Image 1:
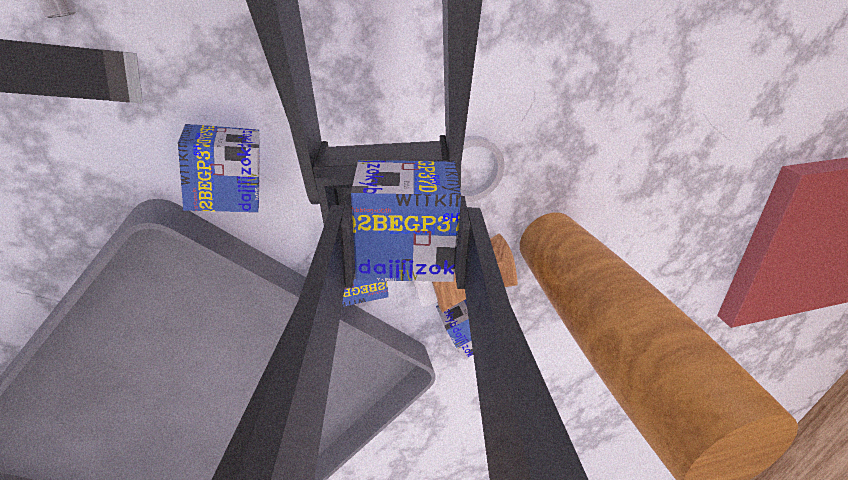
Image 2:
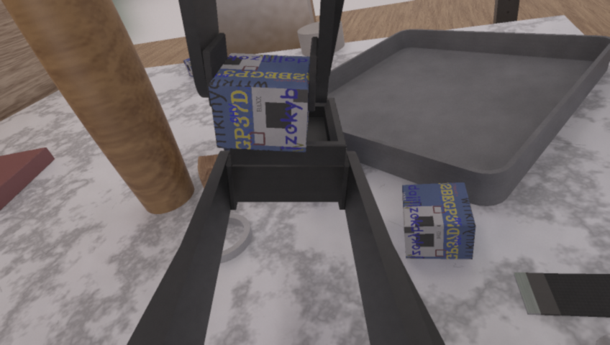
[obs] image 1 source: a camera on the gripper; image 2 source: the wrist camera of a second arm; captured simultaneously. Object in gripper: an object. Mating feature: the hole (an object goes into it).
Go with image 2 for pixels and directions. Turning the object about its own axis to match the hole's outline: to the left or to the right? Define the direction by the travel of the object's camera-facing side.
right
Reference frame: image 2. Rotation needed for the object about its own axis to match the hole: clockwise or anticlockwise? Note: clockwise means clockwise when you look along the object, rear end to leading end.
anticlockwise
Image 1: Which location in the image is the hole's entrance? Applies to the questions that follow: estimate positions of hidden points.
(385, 230)
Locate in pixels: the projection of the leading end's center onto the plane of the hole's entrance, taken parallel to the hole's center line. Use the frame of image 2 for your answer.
(267, 130)
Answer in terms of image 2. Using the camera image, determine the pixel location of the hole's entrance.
(288, 117)
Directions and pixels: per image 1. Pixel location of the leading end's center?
(406, 202)
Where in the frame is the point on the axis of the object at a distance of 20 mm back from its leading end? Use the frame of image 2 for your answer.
(264, 69)
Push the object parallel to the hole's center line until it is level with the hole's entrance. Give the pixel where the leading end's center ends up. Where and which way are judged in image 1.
(406, 201)
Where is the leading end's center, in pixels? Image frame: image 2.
(267, 129)
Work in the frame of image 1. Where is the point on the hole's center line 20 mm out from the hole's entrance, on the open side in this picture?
(381, 269)
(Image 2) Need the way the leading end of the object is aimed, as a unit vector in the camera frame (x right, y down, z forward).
[-0.03, 0.81, 0.59]
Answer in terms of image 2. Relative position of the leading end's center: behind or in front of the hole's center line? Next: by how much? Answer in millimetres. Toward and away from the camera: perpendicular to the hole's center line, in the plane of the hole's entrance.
in front, 9 mm
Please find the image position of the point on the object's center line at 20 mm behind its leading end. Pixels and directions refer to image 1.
(405, 240)
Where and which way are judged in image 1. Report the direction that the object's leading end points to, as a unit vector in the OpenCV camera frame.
[-0.02, -0.55, 0.84]
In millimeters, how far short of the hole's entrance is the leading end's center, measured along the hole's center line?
0 mm
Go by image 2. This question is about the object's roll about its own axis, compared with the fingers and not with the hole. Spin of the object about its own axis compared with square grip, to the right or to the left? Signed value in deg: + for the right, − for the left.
0
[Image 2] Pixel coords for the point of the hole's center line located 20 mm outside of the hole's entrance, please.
(288, 61)
